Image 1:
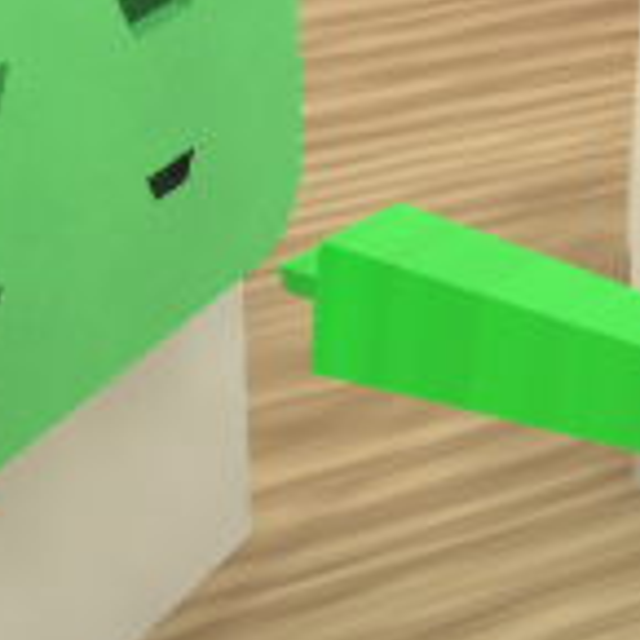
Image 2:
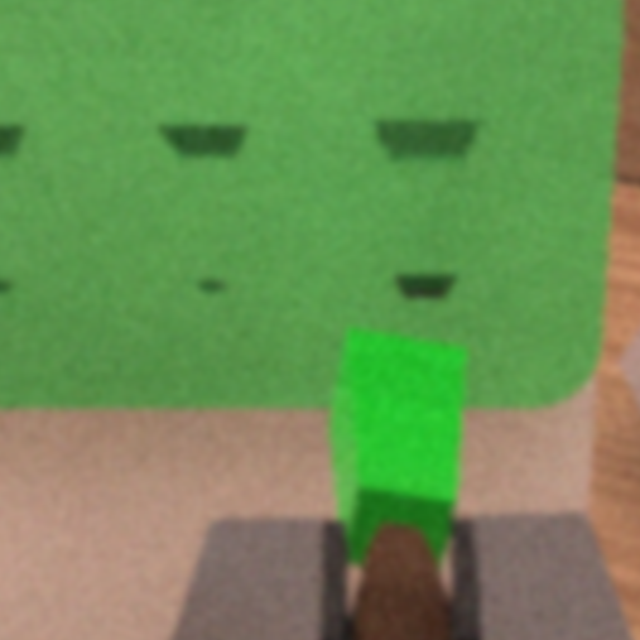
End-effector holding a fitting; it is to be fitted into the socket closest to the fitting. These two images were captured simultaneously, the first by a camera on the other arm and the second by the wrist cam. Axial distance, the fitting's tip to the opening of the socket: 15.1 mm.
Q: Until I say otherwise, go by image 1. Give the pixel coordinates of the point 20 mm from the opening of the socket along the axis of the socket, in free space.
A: [367, 234]

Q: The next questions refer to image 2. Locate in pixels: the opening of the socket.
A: [424, 286]

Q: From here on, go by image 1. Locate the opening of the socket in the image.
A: [171, 176]

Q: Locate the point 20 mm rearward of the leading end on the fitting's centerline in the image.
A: [505, 331]

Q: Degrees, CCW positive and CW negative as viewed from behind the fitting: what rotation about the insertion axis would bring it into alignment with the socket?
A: 10°

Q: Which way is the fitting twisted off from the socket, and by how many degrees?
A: Clockwise, 10°

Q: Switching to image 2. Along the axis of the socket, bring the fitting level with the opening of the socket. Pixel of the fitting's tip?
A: [395, 311]

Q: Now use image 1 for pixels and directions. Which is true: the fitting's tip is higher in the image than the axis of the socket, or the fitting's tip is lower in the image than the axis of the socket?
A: lower

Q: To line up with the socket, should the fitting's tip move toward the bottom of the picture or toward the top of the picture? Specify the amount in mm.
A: 4.4 mm up

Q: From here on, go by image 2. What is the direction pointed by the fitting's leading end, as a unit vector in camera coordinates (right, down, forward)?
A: [0.00, -0.52, 0.85]

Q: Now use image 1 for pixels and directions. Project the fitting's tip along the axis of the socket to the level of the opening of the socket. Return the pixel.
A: [150, 223]

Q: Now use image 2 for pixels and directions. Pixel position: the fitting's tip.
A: [396, 365]

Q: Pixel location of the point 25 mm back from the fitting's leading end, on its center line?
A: [398, 469]

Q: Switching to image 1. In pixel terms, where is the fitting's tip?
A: [297, 268]

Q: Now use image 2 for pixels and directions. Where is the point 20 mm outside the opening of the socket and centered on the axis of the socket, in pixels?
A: [428, 357]

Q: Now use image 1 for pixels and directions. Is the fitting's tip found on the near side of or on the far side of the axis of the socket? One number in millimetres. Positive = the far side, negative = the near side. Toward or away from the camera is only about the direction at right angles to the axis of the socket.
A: -1.1
